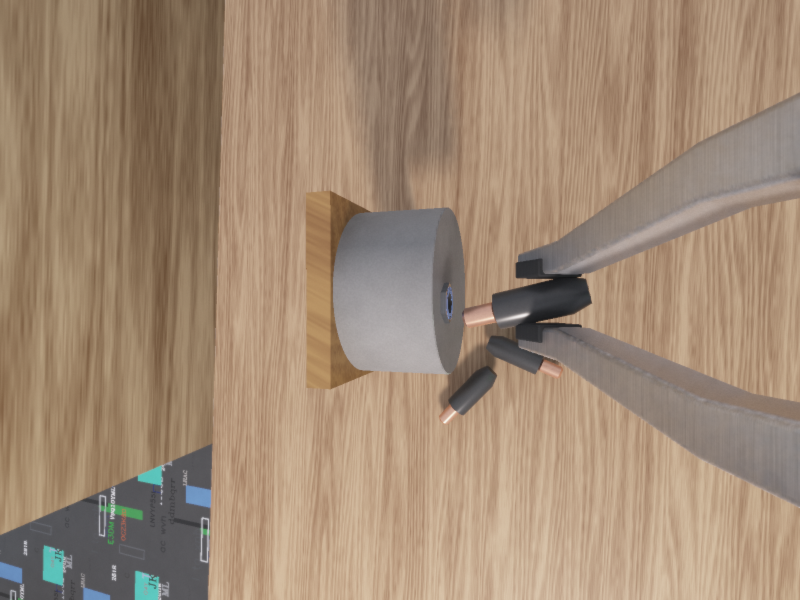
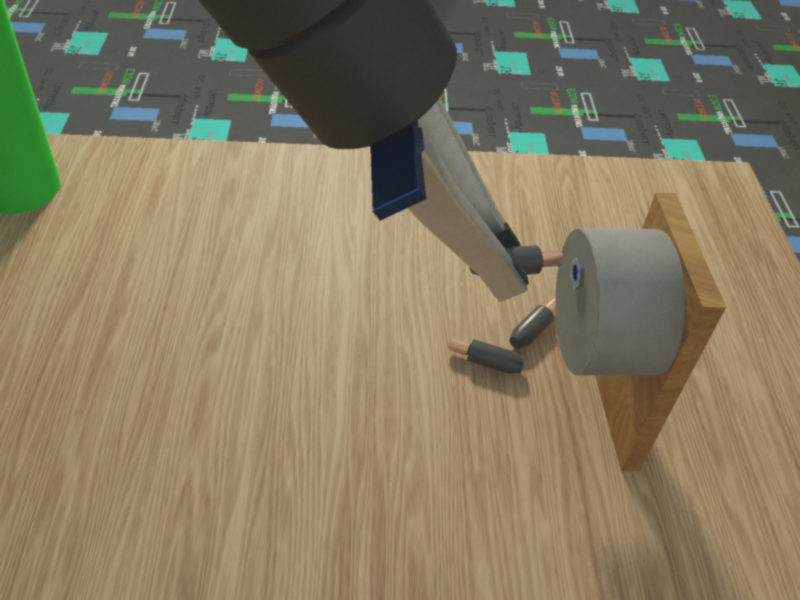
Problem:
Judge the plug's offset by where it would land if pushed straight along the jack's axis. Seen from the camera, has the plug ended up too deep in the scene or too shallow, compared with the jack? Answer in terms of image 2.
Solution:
Too deep

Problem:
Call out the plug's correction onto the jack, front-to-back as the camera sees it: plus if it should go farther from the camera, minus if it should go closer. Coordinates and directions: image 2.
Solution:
-1.6 mm

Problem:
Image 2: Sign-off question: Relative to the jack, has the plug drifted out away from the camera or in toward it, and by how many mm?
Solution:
Out away from the camera, 1.6 mm

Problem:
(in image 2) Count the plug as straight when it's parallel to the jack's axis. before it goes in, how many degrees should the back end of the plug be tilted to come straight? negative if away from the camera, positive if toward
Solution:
-14°

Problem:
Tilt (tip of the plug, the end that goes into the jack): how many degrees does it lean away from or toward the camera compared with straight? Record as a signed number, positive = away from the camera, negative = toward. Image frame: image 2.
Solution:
14°

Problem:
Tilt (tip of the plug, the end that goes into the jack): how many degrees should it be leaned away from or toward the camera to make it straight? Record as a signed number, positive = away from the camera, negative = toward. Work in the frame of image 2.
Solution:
-14°

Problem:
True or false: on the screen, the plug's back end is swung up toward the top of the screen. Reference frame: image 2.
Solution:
False

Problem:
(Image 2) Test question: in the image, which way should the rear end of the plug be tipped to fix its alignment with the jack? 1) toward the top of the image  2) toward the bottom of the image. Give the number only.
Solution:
1

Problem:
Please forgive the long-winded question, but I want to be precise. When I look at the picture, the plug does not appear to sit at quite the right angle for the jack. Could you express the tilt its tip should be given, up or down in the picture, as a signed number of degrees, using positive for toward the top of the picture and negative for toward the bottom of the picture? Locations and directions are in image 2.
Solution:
-4°

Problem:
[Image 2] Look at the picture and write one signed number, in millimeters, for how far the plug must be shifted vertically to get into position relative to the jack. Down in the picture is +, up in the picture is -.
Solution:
+7.5 mm

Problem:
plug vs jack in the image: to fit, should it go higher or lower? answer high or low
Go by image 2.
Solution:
low
